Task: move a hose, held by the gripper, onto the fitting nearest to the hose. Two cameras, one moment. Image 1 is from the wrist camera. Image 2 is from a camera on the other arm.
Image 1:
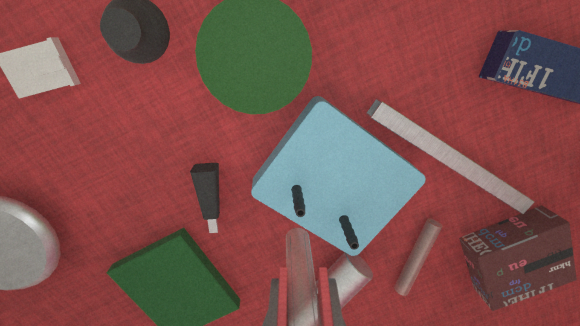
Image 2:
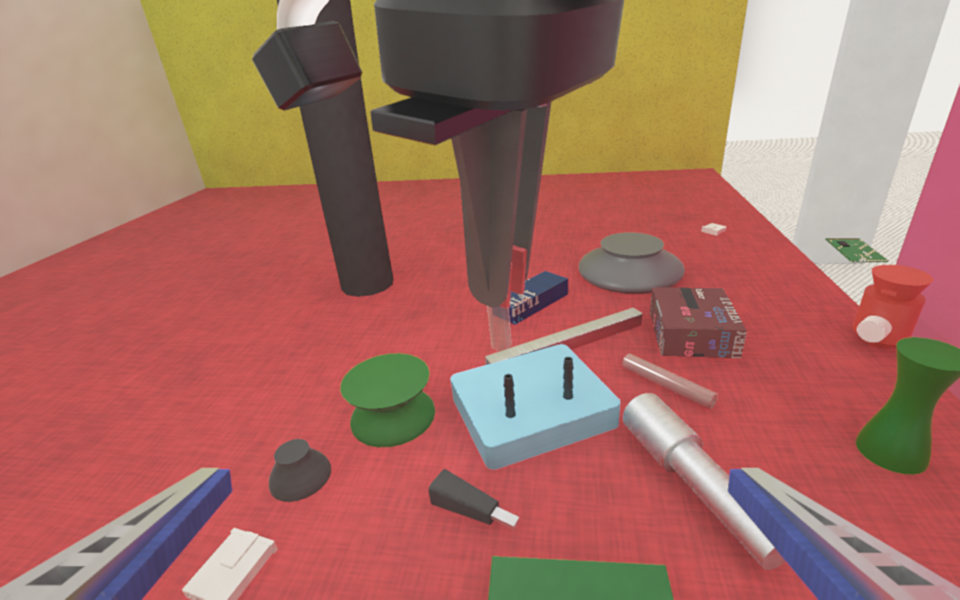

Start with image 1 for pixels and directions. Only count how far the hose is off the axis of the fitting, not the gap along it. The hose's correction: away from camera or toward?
Away from the camera.

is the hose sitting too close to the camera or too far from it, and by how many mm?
too close to the camera, 1.0 mm

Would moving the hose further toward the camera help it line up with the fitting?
No

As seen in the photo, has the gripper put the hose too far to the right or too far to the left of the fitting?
It has put it too far to the left.

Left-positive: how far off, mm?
3.0 mm

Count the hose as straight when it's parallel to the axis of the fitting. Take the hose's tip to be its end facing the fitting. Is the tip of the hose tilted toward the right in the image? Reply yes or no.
yes
